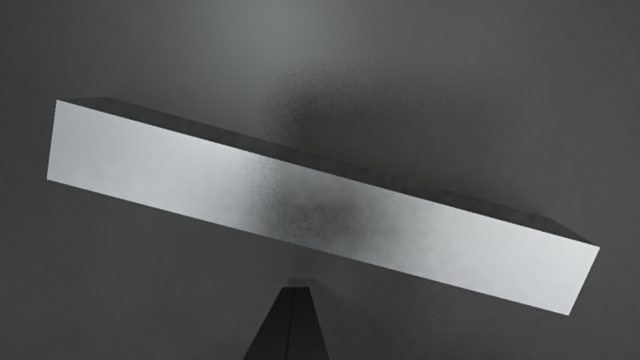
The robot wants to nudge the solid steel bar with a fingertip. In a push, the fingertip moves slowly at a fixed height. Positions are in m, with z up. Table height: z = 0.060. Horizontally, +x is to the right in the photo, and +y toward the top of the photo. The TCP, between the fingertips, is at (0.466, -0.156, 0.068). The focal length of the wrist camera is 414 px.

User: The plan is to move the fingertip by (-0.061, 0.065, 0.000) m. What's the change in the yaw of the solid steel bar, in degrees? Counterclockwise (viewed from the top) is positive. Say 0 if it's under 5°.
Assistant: -15

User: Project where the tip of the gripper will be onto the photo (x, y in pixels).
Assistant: (79, 83)
